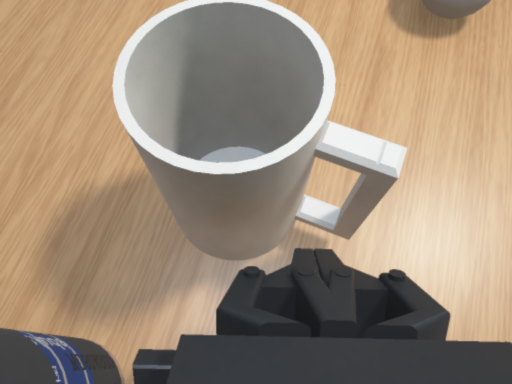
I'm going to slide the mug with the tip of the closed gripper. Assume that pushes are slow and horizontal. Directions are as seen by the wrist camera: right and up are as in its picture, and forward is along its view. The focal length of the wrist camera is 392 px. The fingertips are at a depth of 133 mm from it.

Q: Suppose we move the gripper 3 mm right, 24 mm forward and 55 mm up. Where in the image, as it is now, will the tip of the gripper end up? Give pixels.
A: (311, 128)

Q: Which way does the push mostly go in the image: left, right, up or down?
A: up

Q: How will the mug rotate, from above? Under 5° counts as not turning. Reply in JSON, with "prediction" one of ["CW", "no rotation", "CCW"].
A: {"prediction": "CCW"}
